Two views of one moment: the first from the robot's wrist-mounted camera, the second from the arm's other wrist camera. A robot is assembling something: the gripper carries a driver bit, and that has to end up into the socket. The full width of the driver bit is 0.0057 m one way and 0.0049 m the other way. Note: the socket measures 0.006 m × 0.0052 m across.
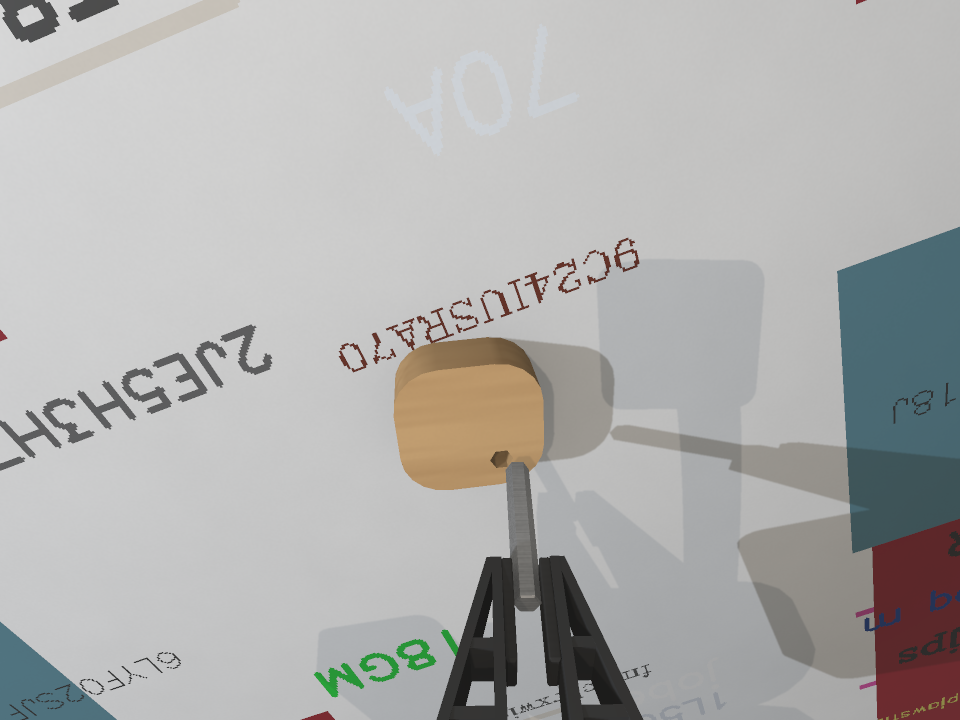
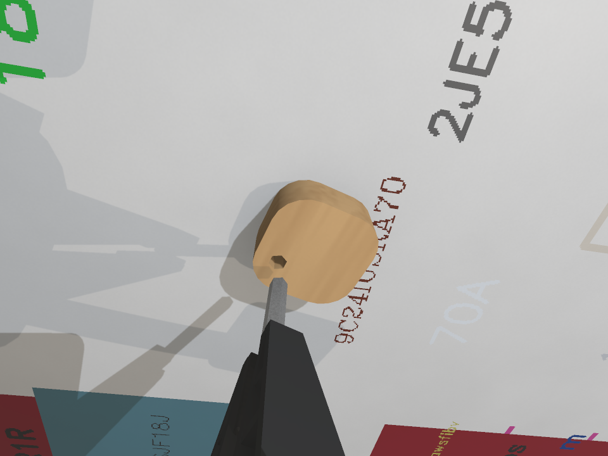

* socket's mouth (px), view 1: (501, 459)
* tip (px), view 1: (517, 468)
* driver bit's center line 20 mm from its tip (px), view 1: (522, 533)
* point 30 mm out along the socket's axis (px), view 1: (521, 546)
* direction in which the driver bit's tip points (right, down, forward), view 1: [0.00, -0.55, 0.84]
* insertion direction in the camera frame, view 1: [-0.10, -0.47, 0.88]
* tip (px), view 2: (278, 283)
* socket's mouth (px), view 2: (277, 262)
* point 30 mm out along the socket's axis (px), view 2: (273, 331)
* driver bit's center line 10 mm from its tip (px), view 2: (276, 302)
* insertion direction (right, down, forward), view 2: [-0.03, -0.51, 0.86]
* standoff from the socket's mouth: 7 mm
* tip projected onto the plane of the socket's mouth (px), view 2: (279, 270)
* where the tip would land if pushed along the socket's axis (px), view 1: (512, 452)
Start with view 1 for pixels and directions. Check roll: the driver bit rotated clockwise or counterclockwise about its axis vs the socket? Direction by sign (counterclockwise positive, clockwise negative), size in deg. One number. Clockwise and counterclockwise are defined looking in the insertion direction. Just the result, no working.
-2
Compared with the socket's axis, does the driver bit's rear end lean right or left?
left
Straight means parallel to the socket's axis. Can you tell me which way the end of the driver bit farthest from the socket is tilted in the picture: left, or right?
Left
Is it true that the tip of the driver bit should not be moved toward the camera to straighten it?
Yes
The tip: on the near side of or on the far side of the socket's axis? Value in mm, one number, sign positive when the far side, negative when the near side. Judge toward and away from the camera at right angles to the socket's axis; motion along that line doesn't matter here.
-1
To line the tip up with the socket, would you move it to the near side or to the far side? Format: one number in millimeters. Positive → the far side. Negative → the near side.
1
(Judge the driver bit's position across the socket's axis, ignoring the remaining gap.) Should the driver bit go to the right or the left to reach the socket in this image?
The left
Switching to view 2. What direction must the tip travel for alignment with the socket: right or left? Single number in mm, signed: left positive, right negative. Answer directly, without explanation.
1
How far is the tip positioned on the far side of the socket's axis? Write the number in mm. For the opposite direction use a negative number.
3
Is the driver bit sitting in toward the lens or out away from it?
out
